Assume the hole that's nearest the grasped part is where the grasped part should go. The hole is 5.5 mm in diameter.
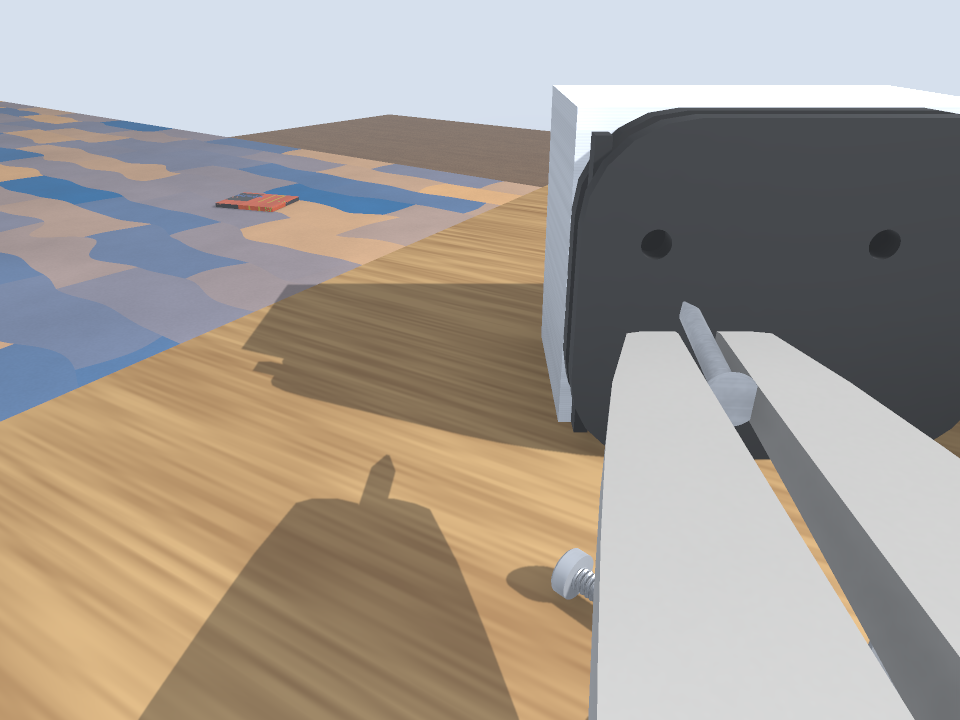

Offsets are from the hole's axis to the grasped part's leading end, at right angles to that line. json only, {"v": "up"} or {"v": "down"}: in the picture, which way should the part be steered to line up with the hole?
{"v": "up"}
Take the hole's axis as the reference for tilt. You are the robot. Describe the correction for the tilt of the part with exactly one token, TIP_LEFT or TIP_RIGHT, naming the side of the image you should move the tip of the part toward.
TIP_LEFT
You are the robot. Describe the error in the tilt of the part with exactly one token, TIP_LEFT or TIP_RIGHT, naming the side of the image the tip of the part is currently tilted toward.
TIP_RIGHT
